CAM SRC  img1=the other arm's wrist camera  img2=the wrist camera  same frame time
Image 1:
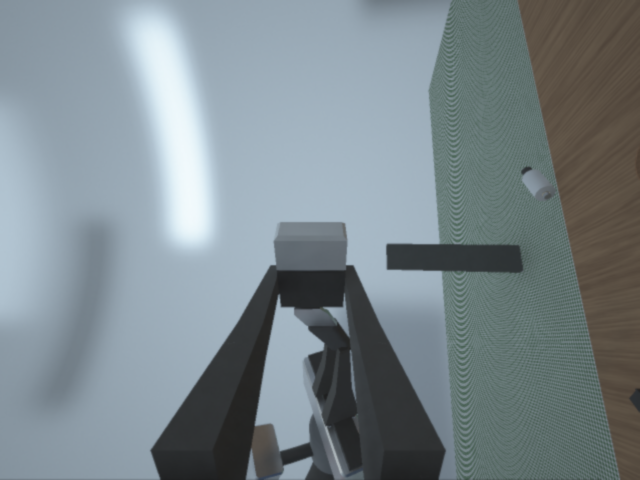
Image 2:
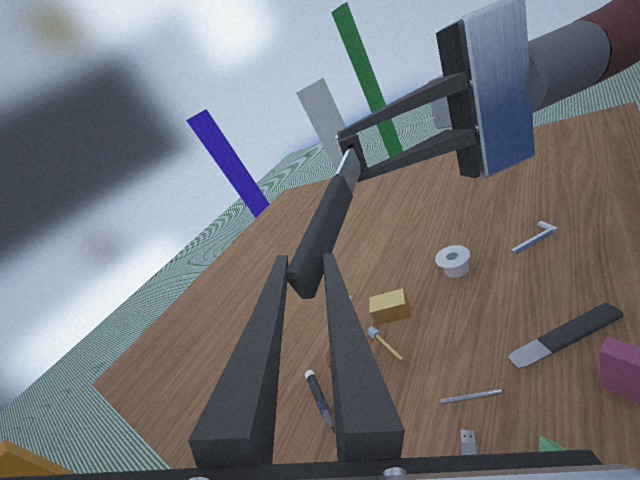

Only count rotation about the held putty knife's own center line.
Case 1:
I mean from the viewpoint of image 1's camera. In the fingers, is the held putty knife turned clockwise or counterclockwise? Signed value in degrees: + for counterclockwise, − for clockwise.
-28
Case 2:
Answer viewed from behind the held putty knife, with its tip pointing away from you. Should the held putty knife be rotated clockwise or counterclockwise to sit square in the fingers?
clockwise
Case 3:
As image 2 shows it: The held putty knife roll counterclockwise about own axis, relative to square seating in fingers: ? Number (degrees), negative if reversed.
28
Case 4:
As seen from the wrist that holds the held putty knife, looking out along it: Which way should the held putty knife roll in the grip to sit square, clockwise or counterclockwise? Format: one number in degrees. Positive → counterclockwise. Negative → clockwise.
-28
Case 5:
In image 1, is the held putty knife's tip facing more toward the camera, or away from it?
toward
